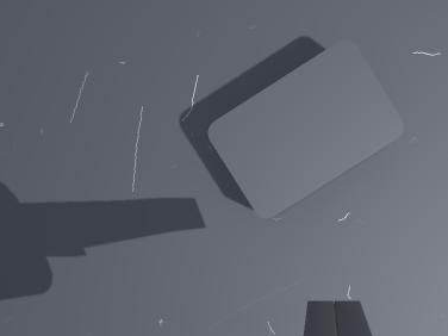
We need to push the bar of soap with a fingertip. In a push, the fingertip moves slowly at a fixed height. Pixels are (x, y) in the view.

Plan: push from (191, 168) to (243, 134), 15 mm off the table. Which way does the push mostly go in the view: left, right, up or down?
right

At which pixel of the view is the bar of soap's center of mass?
(305, 136)

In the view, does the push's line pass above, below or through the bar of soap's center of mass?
Above it

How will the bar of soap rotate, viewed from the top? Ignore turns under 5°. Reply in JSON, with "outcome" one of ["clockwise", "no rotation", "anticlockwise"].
{"outcome": "clockwise"}
